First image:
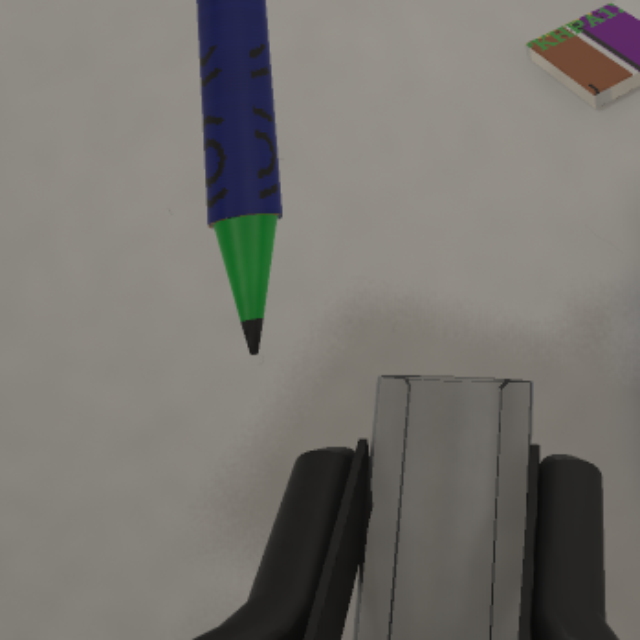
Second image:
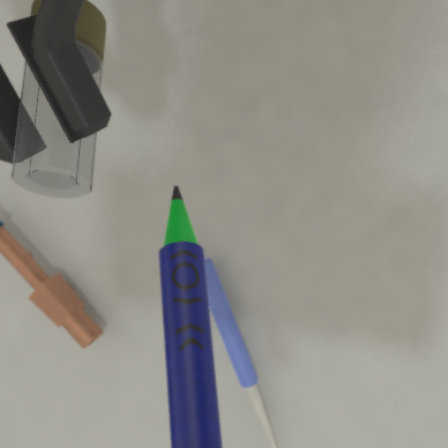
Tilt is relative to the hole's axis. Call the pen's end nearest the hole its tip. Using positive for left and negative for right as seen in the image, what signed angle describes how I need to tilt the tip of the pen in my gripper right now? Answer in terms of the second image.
-5°

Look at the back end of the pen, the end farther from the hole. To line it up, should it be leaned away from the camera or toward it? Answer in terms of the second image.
Away

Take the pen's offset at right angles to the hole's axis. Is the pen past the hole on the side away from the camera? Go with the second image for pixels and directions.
No

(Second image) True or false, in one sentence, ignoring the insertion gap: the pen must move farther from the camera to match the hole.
True, it must move farther from the camera.

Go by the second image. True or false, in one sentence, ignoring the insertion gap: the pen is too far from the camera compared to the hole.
False, it is not too far from the camera.

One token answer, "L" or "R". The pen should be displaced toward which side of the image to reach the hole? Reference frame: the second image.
L
